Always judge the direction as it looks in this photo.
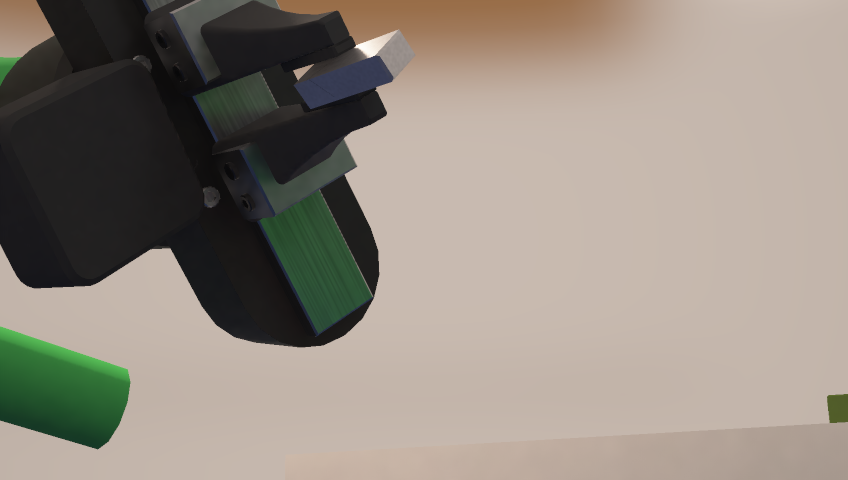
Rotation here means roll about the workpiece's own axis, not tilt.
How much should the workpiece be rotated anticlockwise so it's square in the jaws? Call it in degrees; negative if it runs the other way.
-12
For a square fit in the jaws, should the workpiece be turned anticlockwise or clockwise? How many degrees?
Clockwise, 12°
